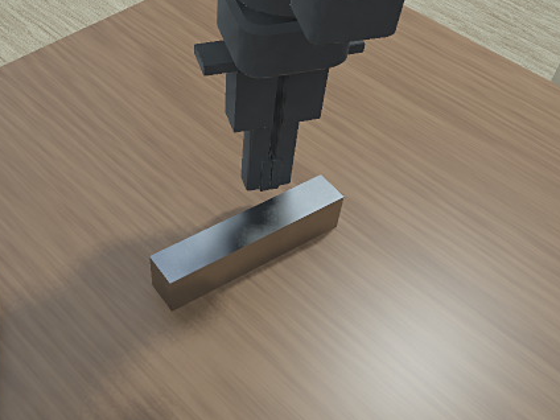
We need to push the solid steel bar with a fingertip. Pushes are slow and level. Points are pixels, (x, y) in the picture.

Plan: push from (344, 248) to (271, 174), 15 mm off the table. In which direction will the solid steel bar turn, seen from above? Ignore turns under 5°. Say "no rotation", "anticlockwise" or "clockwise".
anticlockwise
